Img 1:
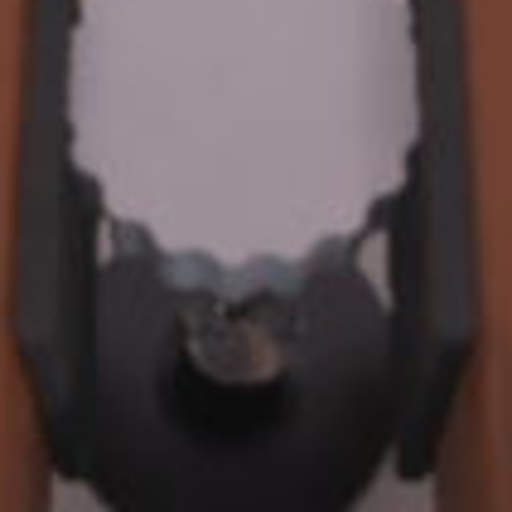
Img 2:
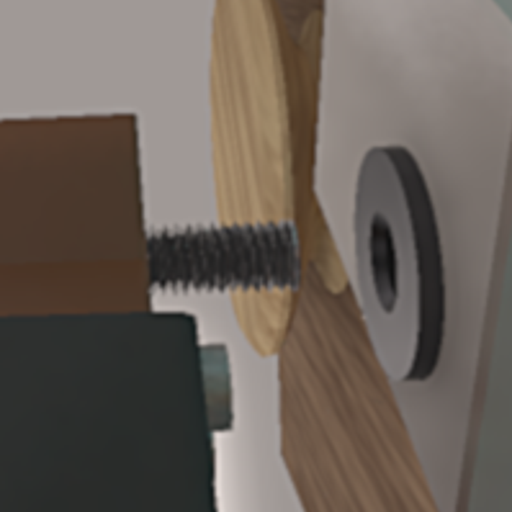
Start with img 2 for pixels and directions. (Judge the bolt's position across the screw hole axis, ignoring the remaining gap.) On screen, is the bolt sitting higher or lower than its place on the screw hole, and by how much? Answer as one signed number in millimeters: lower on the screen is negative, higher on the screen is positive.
+0.8 mm
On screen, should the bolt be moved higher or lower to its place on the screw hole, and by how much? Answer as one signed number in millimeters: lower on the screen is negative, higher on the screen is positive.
-0.8 mm
